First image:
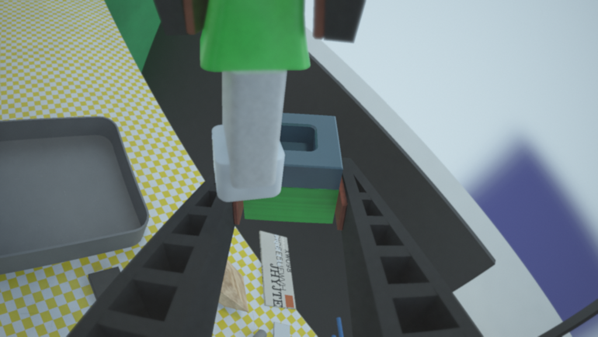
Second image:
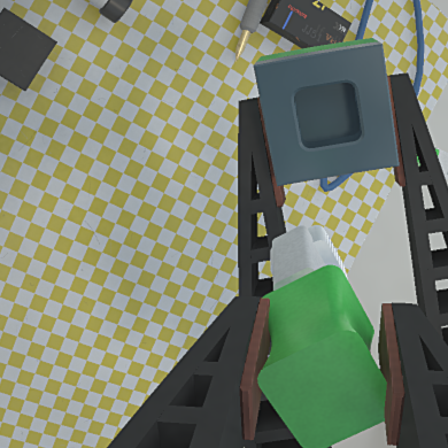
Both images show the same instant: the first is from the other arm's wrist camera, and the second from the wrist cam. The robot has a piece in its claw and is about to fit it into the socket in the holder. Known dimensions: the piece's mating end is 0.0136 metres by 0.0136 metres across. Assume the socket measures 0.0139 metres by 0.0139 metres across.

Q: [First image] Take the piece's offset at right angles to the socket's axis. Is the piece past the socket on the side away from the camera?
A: No
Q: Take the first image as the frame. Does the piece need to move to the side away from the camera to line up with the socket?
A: Yes
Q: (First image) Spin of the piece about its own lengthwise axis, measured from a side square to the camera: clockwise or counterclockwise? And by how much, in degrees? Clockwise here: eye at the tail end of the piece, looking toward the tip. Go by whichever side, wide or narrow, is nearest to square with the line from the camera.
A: counterclockwise, 9°
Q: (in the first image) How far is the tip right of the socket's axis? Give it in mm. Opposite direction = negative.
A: -12.3
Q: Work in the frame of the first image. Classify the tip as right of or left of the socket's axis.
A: left
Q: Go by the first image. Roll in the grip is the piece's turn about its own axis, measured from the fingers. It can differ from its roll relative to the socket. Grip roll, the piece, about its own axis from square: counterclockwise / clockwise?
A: counterclockwise
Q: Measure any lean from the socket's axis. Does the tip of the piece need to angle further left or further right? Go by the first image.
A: Further right
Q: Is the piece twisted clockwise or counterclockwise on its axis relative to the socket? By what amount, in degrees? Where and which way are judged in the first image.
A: counterclockwise, 17°
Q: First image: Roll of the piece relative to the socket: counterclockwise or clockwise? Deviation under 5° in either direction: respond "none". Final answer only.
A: counterclockwise
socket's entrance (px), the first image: (293, 136)
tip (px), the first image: (245, 179)
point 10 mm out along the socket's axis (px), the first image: (294, 108)
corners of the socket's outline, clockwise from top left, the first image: (272, 123), (314, 125), (315, 150), (269, 148)
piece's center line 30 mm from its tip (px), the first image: (250, 48)
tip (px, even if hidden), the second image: (307, 258)
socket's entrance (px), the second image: (328, 116)
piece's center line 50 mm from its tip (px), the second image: (327, 380)
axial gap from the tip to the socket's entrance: 8.2 mm
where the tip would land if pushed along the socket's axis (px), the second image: (307, 245)
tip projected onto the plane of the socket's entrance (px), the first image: (247, 204)
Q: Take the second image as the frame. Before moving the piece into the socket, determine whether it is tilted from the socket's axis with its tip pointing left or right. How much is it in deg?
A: left, 4°
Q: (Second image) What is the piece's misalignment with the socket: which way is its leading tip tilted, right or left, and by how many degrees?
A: Left, 4 degrees
